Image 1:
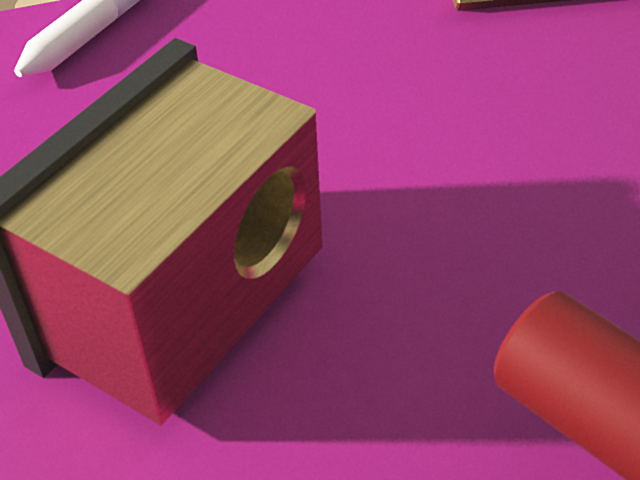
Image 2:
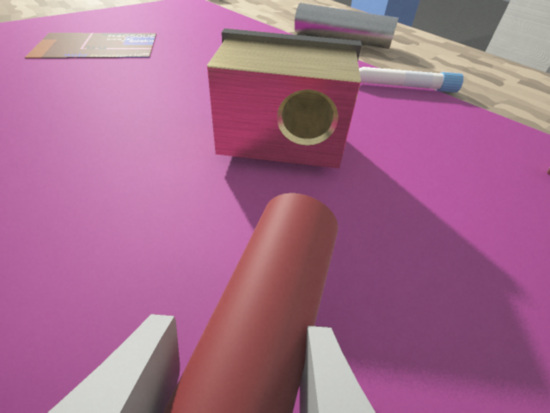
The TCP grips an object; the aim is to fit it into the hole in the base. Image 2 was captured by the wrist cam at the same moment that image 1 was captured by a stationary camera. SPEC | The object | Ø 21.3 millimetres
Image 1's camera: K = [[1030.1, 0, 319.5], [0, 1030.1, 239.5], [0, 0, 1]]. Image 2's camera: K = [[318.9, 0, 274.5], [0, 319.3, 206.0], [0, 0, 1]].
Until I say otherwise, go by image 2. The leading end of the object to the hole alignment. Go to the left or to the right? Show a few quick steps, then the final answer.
Leading end at (301, 219), hole at (307, 119)
Gap along the axis ≈ 57.6 mm
Pushed straight in, it lands at (309, 117)
Its miss has a component of 2.4 px to the right
Scale that way ≈ 2.43 px/mm
Offset = 2.4 / 2.43 = 1.0 mm
Answer: left
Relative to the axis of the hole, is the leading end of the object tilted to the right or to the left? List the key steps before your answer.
Leading end at (301, 219)
30 mm back along its center line: (266, 313)
If it were straight, that would be at (293, 319)
The difference has a component of 27.4 px to the left
At about 4.57 px/mm, that's 27.4 / 4.57 = 6.0 mm
Its rear end leans asin(6.0 / 30) = 12° that way, so its leading end points to the right
Answer: right
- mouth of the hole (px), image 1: (271, 223)
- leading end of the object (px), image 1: (526, 335)
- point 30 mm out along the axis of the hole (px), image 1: (395, 281)
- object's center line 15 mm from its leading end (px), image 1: (594, 382)
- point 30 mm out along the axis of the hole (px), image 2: (303, 162)
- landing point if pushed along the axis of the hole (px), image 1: (273, 218)
